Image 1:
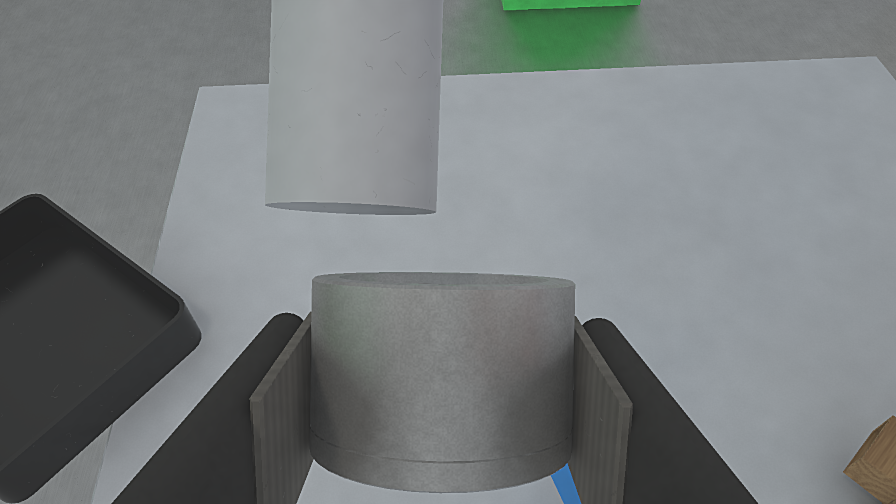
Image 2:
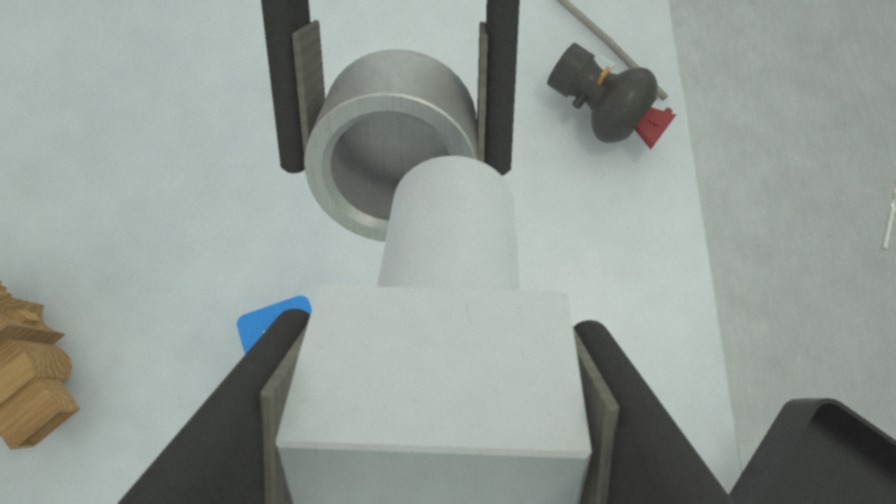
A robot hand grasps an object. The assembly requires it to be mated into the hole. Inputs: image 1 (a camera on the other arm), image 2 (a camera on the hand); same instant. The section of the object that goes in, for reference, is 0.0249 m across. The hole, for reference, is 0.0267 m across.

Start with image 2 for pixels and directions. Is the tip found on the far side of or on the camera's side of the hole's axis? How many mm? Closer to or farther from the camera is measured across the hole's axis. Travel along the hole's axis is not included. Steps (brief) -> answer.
Image 2: tip at (453, 208), hole at (391, 174)
Image 1: tip at (352, 209), hole at (443, 277)
Let g be the gap along the axis, d the offset away from image 2's camera, and s the offset to the right in image 2
s ≈ 13.9 mm
In image 2 it looks 4.3 mm out along the axis: 0.53 g + 0.85 d - 0.08 s = 4.3
In image 1 it looks 9.9 mm out along the axis: 1.0 g + 0.05 d + 0.01 s = 9.9
Solving: g = 9.7 mm, d = 0.3 mm
So: 0.3 mm to the far side
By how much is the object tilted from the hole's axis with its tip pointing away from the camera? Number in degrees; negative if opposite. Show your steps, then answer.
Tip at (453, 208)
50 mm back along its center line: (441, 406)
If it were straight, that would be at (446, 403)
The difference has a component of 3.5 px away from the camera
At about 4.46 px/mm, that's 3.5 / 4.46 = 0.8 mm
Its rear end leans asin(0.8 / 50) = 1° that way, so its tip points towards the camera
So: -1
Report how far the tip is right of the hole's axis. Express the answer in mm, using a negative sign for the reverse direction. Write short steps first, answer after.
Tip at (453, 208), hole at (391, 174)
Gap along the axis ≈ 9.8 mm
Pushed straight in, it lands at (454, 183)
Its miss has a component of 64.1 px right
Scale that way ≈ 4.62 px/mm
Offset = 64.1 / 4.62 = 13.9 mm
So: 13.9
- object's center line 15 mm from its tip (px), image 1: (355, 108)
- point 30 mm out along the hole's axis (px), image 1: (447, 70)
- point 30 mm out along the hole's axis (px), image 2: (374, 262)
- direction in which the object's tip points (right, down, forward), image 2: [0.04, -0.63, 0.78]
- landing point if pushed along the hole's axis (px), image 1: (351, 275)
